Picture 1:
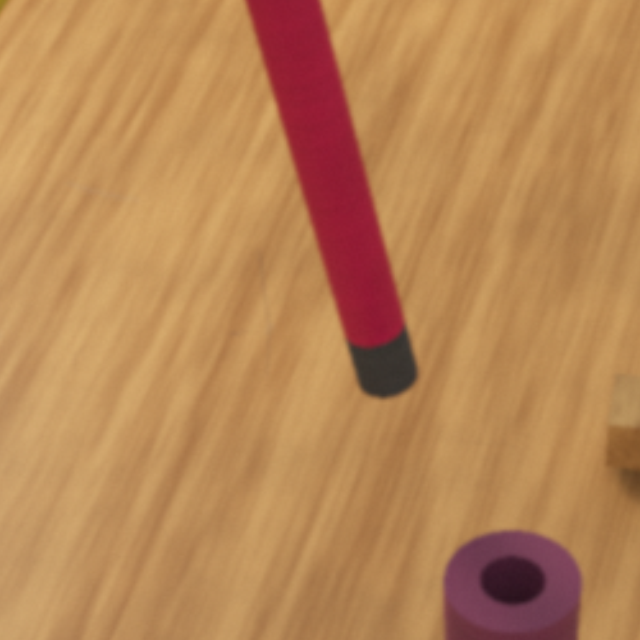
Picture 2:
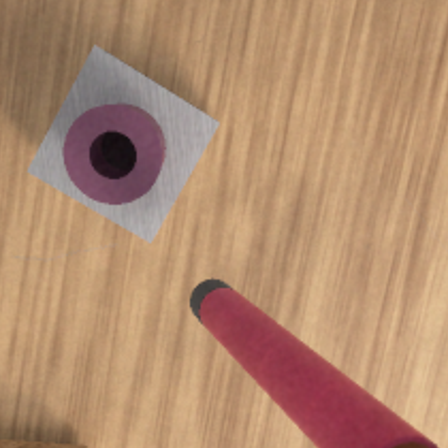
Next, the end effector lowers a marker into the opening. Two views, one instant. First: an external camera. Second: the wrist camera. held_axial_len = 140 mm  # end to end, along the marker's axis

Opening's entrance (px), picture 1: (512, 580)
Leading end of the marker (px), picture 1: (389, 380)
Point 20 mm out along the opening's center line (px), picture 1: (515, 503)
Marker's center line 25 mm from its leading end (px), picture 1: (360, 278)
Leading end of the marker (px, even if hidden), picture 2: (211, 300)
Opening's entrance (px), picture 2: (113, 155)
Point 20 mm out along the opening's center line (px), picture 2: (106, 160)
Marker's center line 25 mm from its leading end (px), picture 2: (233, 320)
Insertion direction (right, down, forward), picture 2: [-0.09, -0.28, 0.96]
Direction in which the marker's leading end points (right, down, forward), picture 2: [-0.27, -0.25, 0.93]
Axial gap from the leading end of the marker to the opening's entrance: 14.9 mm
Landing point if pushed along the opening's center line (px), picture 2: (210, 289)
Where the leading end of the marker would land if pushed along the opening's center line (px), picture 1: (391, 438)
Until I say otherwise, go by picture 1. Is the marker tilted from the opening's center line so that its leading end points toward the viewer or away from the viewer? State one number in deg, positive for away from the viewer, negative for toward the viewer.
+0.6
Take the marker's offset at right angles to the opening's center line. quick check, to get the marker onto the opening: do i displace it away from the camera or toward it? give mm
toward the camera, 37.0 mm
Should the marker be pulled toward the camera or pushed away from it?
pulled
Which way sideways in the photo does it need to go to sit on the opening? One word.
right
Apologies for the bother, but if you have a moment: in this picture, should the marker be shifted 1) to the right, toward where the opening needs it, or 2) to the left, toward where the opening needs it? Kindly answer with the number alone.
1
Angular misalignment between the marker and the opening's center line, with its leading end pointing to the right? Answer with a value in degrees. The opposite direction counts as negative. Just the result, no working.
+10.5
